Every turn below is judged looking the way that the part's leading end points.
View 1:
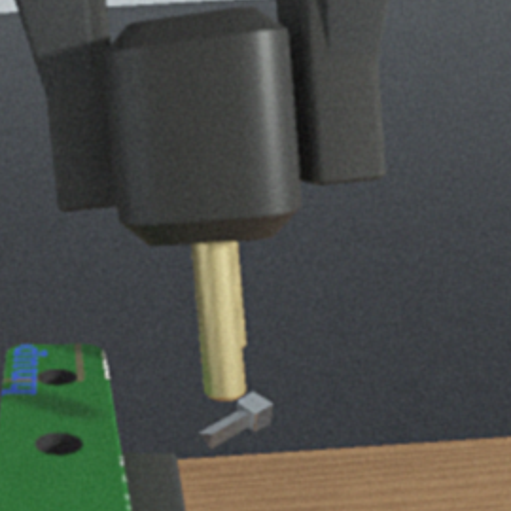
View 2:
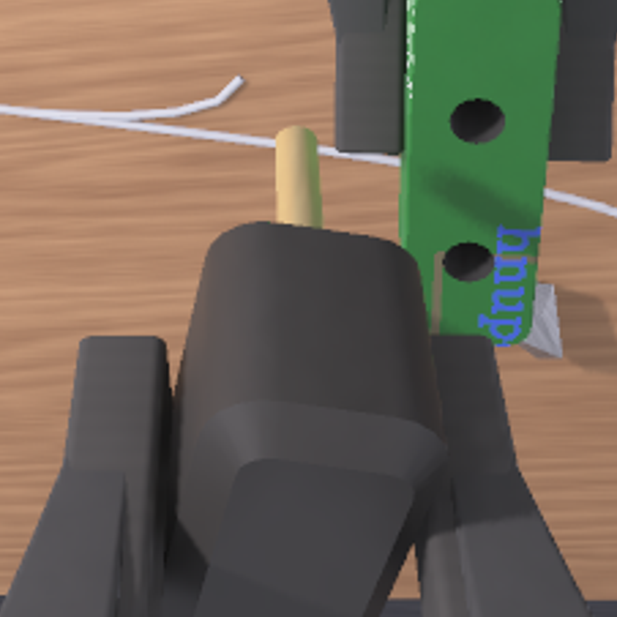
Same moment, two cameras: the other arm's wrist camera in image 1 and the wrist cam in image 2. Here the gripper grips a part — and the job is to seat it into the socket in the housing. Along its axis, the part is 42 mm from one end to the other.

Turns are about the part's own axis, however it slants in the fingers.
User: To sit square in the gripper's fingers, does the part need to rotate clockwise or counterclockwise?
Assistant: counterclockwise

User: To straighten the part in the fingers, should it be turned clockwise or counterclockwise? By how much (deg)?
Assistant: counterclockwise, 12°
